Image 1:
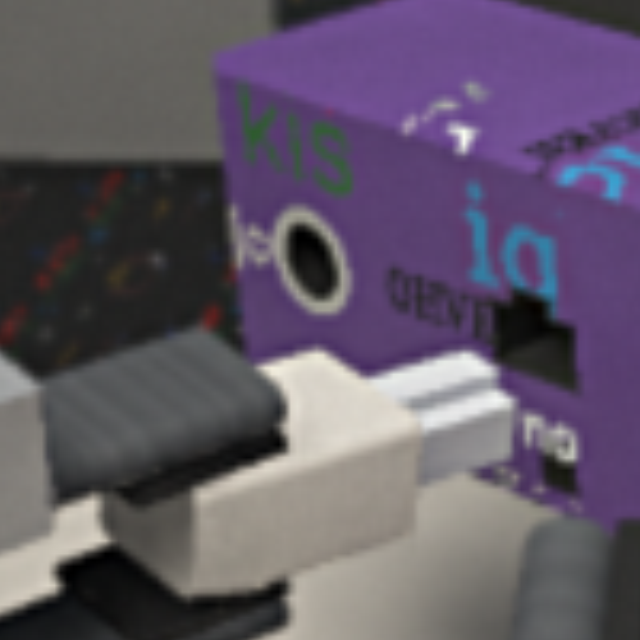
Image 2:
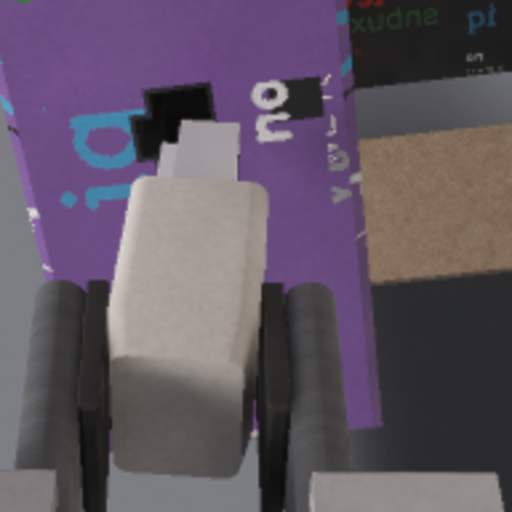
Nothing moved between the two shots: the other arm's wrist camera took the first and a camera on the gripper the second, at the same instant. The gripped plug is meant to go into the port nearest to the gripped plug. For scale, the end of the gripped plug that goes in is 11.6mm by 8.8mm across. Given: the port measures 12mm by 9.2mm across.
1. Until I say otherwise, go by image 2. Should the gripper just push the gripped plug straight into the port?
No. Swing the gripped plug's back end 4° right and 4° towards the camera, pivoting on its tip. Turn it 9° counterclockwise, as seen from its back end. Shift the gripped plug 0.3 cm left and 0.2 cm away from the camera. Then guide it straight in.
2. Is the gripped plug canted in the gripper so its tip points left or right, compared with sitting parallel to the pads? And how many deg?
5° right
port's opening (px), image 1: (533, 344)
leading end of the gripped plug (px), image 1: (480, 406)
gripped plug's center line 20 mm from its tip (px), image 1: (327, 453)
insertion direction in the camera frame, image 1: [0.63, -0.38, 0.68]
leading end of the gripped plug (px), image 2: (210, 162)
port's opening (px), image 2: (184, 133)
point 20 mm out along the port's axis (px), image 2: (180, 226)
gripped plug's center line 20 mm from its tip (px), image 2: (195, 273)
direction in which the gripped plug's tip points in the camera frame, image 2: [0.08, -0.66, 0.75]
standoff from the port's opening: 1.0 cm
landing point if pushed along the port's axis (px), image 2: (210, 120)
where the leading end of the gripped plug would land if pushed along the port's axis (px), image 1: (544, 376)
